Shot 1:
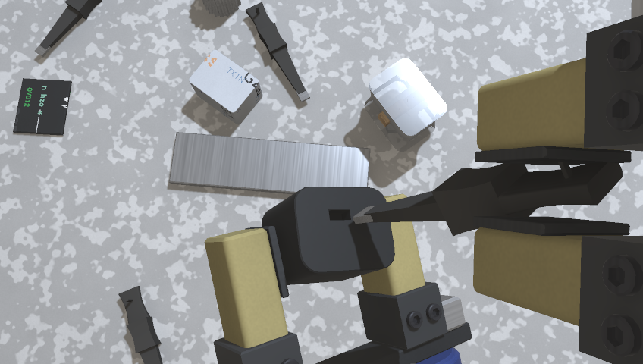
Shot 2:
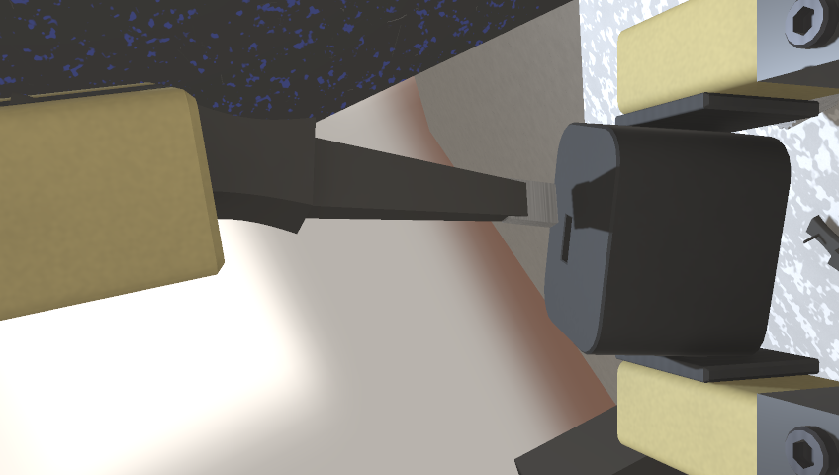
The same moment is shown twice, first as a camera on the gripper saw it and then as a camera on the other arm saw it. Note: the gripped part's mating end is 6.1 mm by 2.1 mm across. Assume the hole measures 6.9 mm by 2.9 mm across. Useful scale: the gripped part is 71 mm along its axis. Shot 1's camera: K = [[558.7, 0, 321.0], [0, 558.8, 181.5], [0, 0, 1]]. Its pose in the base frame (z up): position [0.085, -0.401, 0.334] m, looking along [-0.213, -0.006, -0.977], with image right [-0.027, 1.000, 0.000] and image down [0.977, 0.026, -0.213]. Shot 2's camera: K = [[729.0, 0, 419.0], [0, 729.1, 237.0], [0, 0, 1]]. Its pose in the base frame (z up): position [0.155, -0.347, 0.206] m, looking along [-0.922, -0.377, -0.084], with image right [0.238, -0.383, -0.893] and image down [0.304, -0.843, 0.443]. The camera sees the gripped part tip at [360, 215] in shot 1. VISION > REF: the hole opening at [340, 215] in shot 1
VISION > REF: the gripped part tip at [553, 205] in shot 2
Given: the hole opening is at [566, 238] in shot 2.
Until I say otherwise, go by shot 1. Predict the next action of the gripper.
Swing the gripped part's tail end 10° up in the image, pivoting on its tip. Turn it 30° clockwise, as seen from its tail end. Shift the gripped part 2.6 mm up in the image and 4.4 mm towards the camera. Then slide it straight in.
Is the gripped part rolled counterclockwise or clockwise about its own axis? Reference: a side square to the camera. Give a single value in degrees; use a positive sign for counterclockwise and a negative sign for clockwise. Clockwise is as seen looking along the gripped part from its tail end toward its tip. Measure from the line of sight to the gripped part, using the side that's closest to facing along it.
23
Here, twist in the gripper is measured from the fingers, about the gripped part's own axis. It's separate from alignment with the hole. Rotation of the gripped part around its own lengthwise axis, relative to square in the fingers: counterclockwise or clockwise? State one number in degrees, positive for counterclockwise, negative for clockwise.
29
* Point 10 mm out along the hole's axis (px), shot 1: [358, 205]
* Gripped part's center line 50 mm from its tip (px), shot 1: [506, 194]
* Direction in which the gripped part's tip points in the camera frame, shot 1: [-0.55, 0.14, 0.82]
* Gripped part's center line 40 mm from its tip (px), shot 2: [278, 174]
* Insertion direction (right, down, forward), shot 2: [0.99, 0.04, 0.14]
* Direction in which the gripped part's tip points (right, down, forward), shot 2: [0.95, 0.09, 0.30]
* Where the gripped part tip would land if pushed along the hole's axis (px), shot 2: [571, 206]
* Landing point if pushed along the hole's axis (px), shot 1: [355, 217]
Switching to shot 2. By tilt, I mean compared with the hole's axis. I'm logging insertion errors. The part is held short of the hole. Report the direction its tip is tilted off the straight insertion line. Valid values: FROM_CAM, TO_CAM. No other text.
FROM_CAM
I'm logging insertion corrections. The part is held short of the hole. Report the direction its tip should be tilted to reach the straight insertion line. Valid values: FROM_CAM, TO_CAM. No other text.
TO_CAM
